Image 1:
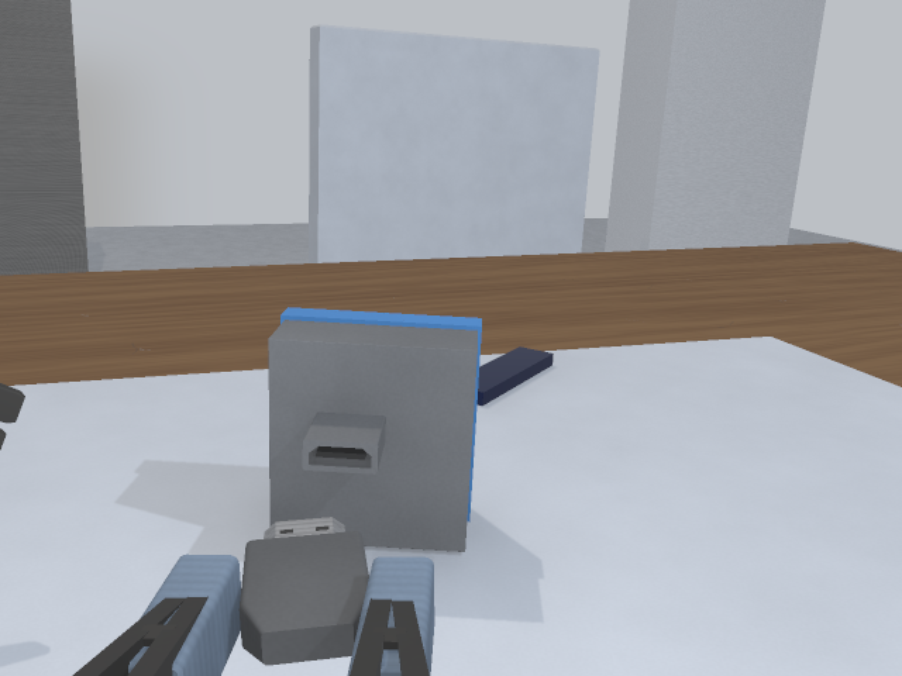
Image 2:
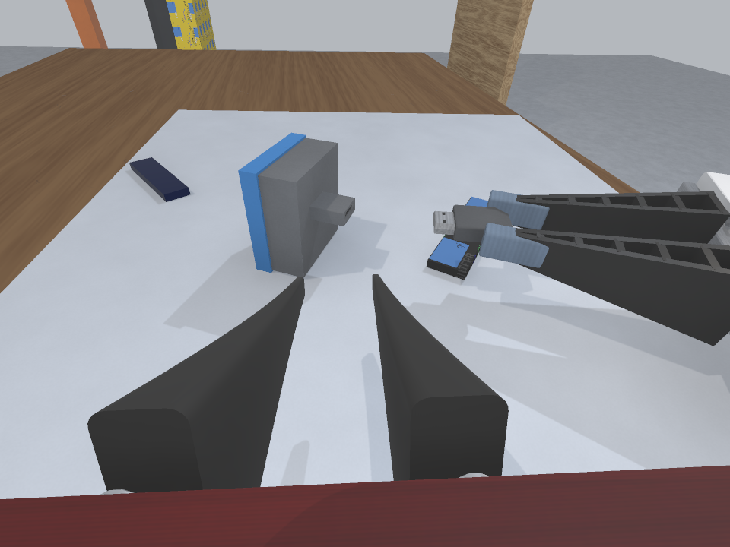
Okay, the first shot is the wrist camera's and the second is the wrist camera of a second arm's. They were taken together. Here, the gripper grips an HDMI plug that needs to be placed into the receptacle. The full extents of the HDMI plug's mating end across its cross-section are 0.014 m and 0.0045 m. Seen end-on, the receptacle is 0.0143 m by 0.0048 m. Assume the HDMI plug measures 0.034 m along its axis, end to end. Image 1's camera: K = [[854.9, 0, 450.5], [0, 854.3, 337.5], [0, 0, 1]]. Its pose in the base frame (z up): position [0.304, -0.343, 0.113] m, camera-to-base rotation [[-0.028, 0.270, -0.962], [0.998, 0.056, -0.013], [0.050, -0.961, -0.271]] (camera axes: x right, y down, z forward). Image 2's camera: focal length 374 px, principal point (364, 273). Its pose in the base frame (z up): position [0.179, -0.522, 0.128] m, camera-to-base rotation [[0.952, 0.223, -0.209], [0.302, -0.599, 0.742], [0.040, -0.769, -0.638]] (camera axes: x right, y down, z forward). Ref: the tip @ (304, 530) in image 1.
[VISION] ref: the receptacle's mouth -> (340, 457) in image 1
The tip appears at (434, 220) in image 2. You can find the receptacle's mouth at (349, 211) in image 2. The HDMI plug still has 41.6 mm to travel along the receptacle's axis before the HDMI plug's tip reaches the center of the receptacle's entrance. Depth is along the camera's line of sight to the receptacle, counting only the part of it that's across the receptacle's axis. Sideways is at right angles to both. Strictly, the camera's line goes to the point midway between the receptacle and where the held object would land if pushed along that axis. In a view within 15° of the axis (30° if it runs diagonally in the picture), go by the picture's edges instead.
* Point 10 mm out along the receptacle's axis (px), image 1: (333, 475)
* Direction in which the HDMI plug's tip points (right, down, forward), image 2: [-0.99, -0.08, 0.07]
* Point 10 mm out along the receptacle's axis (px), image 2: (368, 215)
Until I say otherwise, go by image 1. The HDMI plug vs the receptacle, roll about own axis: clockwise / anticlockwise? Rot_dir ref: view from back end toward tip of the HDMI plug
Anticlockwise
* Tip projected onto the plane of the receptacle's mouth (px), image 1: (340, 439)
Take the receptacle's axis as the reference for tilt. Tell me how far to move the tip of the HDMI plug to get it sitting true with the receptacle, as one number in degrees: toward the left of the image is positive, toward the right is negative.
-11°
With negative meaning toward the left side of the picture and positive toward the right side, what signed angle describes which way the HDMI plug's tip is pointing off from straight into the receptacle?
-11°
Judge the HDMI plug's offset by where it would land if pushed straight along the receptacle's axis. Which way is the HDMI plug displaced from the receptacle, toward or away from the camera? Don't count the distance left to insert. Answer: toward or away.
toward
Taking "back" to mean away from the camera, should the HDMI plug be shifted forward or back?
back
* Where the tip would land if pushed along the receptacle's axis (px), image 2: (349, 204)
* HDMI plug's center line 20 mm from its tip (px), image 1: (306, 590)
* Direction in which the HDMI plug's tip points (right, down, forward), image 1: [-0.18, -0.25, 0.95]
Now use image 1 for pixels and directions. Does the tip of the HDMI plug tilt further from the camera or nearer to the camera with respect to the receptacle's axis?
Further
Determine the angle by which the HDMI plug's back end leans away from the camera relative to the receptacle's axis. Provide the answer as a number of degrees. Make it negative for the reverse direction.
-5
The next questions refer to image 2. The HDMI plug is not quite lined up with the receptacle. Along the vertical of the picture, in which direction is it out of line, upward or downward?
Upward
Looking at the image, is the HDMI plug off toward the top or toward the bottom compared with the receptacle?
It's off toward the top of the image.
